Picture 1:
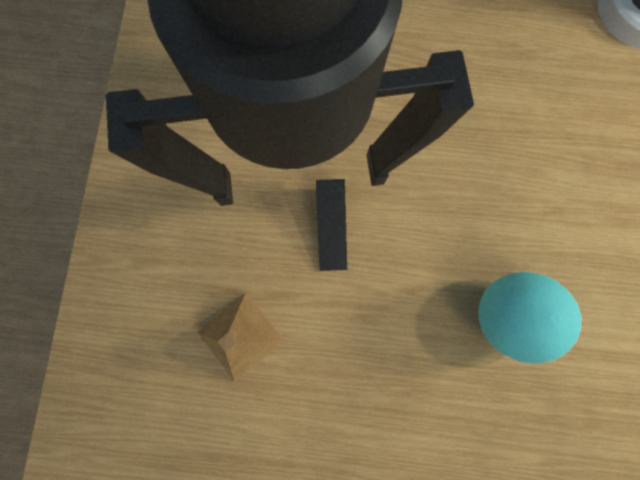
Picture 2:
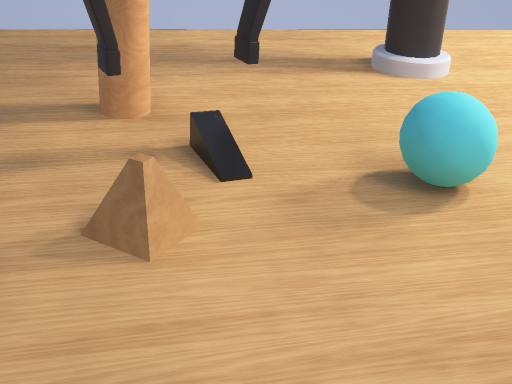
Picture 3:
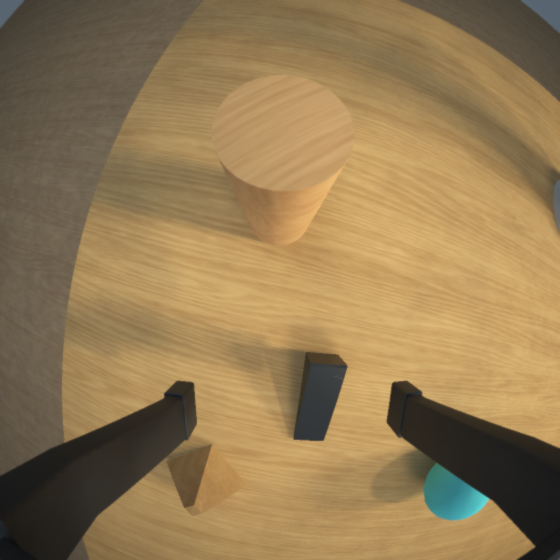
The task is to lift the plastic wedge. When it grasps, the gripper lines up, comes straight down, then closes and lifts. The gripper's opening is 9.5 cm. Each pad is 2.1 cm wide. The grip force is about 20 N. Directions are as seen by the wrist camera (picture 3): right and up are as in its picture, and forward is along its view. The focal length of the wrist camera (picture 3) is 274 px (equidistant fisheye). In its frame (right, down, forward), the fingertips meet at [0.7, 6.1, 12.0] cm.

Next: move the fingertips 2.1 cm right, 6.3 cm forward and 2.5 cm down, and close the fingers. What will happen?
It's held firmly, and lifts cleanly.

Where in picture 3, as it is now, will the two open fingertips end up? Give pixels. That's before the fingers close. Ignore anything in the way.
[252, 399] and [380, 395]
